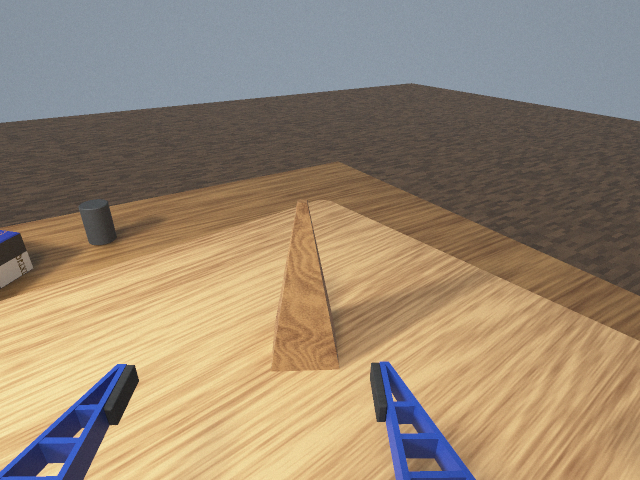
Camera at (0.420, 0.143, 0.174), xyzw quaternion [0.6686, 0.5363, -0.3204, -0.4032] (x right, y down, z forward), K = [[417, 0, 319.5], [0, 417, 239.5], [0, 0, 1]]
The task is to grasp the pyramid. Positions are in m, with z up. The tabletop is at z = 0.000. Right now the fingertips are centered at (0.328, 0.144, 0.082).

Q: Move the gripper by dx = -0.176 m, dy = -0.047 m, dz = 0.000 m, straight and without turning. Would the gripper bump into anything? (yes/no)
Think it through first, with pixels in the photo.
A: Path of the gripper's tip: (254, 370) to (157, 180)
Height above the table: 0.082 m to 0.082 m
Nothing is in the way.
Answer: no
